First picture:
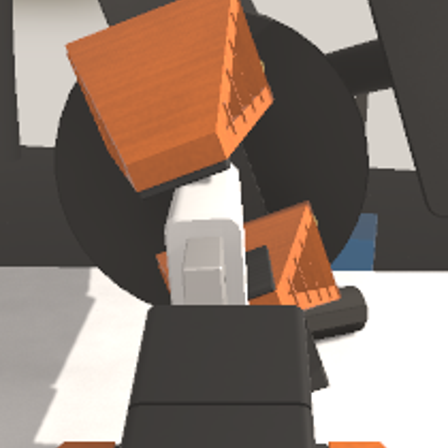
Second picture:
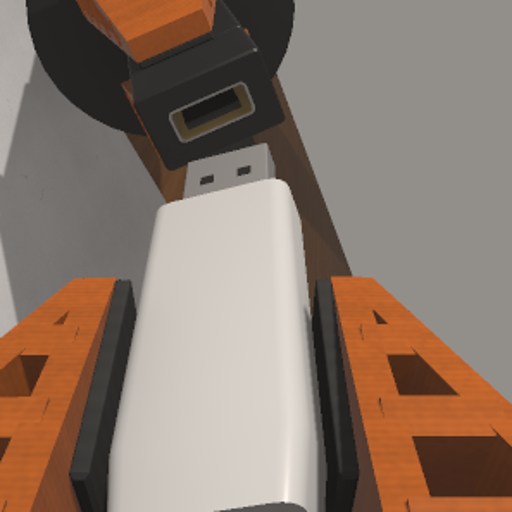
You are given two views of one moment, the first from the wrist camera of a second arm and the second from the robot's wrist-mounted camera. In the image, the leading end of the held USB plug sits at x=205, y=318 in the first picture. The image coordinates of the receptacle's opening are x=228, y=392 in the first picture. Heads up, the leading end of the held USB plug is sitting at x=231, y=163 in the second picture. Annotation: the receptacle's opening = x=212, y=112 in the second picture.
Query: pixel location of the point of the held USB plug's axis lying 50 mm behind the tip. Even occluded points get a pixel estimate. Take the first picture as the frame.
x=212, y=208

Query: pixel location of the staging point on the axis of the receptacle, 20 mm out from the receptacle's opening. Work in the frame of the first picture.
x=233, y=279

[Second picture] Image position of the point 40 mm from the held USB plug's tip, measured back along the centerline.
x=220, y=416

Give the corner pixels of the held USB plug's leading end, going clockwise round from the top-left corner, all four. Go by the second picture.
x=187, y=161, x=266, y=141, x=275, y=166, x=197, y=185

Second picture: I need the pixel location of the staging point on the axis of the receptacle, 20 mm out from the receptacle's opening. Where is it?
x=236, y=171

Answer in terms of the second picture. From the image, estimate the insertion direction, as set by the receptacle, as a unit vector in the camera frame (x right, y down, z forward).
[-0.22, -0.47, 0.86]

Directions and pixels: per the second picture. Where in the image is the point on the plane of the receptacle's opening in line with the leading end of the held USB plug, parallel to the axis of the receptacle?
x=216, y=128

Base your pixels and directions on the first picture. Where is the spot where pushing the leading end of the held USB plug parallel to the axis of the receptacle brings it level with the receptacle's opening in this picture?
x=198, y=395

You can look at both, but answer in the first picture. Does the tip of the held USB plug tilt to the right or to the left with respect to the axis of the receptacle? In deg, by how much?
Right, 1.1°

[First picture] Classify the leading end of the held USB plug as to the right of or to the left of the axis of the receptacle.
Left

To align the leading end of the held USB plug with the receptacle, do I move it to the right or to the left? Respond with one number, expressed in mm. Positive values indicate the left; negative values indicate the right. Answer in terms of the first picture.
-2.8

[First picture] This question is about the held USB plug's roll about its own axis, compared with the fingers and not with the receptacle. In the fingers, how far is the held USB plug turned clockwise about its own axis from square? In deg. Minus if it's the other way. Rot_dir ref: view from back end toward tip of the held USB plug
-16.9

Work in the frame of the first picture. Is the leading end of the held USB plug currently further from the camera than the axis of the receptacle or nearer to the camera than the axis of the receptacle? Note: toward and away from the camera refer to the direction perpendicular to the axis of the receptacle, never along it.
Further

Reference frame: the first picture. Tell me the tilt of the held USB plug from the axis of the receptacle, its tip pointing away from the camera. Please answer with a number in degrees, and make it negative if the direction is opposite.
-14.2
